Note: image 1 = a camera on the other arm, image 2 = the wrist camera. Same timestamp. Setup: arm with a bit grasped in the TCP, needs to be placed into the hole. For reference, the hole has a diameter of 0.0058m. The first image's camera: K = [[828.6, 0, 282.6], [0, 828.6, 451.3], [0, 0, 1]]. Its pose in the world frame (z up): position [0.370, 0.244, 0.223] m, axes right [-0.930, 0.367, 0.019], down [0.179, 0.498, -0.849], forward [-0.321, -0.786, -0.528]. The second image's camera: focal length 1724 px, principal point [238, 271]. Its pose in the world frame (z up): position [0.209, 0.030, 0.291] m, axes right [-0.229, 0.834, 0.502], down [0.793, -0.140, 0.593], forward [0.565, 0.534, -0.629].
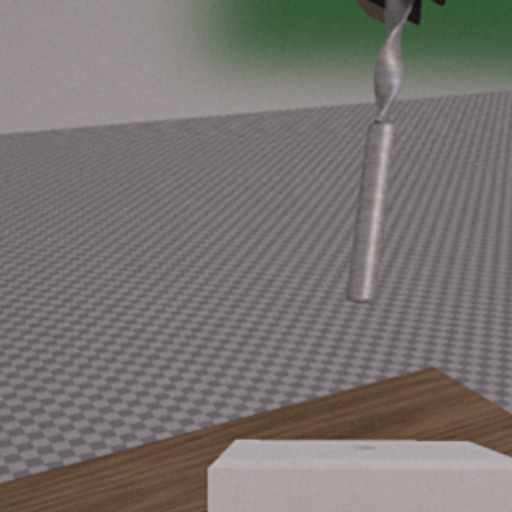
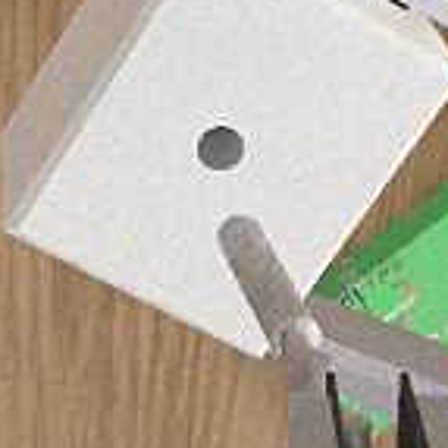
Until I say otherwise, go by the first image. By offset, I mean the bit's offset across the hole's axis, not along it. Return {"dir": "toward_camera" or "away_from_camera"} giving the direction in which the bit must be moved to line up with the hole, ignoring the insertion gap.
{"dir": "toward_camera"}
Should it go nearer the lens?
Yes
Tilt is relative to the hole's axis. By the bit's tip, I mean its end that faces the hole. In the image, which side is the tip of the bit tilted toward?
Left
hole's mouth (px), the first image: [358, 447]
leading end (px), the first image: [359, 301]
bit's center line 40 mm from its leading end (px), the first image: [392, 50]
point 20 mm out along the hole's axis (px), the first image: [359, 325]
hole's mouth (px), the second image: [220, 148]
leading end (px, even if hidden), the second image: [238, 233]
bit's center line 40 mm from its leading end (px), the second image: [327, 399]
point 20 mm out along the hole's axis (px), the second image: [242, 223]
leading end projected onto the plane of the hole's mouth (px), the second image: [212, 143]
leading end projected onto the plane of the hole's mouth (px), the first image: [358, 447]
